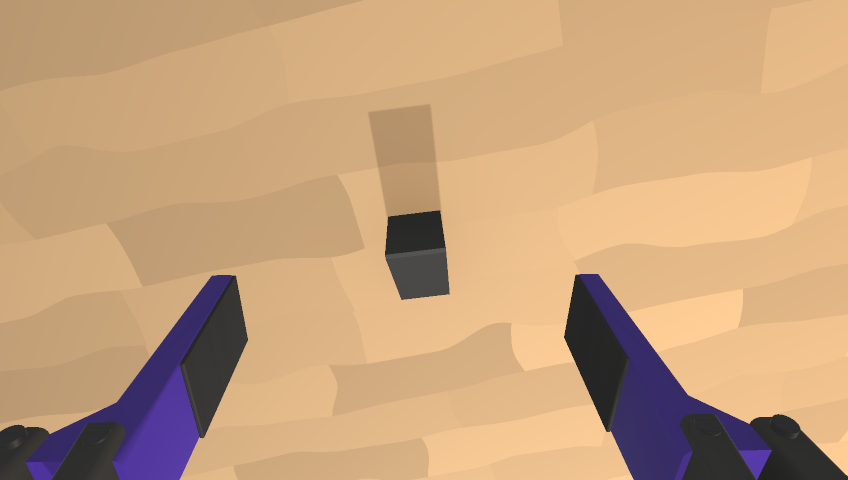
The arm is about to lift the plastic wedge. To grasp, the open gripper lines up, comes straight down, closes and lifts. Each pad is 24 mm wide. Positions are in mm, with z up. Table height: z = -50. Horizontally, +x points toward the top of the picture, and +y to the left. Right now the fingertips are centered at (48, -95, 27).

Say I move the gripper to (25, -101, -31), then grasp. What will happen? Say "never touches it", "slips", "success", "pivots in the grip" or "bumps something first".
success

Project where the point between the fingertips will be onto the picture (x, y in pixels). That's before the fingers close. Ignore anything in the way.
(422, 271)

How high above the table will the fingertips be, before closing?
19 mm

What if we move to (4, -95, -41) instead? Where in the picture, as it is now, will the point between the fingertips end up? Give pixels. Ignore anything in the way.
(408, 299)

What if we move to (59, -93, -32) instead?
(400, 200)

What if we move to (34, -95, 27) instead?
(408, 342)

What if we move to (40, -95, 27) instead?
(408, 328)

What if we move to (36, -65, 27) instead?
(313, 338)

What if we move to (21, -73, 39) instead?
(337, 404)

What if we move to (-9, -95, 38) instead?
(410, 464)

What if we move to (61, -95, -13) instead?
(407, 213)
